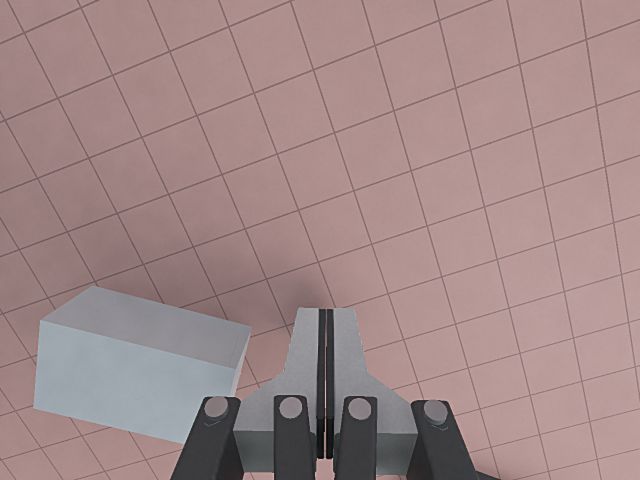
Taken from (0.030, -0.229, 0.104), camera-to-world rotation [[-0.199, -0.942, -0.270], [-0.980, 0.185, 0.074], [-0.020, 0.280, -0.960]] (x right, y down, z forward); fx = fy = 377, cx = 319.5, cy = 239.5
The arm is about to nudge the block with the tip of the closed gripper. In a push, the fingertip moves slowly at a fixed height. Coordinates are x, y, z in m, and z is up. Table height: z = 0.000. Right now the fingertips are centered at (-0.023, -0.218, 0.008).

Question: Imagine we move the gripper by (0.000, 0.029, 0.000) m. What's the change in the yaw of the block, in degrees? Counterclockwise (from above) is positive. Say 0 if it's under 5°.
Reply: 0
